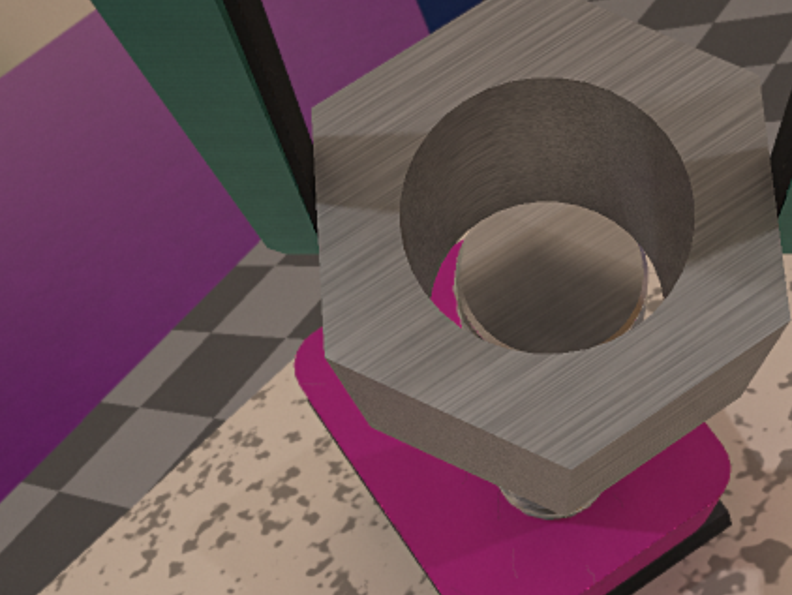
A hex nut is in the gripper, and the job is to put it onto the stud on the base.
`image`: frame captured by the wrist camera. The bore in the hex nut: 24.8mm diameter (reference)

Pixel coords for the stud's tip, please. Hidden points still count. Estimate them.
[552, 271]
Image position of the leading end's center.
[547, 311]
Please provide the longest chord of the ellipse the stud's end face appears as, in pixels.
183
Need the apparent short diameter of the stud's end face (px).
165
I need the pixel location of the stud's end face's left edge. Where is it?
[460, 271]
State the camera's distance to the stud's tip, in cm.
11.6 cm
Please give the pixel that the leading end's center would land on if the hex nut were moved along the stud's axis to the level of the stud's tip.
[547, 353]
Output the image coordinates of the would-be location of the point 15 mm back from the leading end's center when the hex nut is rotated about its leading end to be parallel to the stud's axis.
[546, 232]
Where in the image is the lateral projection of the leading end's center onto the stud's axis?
[552, 222]
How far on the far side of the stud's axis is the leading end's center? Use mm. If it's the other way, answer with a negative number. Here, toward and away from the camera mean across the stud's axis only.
-10.5
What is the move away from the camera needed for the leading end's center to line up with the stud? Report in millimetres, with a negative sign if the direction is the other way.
10.5
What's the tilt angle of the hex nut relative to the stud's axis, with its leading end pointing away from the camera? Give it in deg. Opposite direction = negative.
4
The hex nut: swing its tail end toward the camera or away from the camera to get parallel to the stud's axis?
away
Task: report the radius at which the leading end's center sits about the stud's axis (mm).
10.5
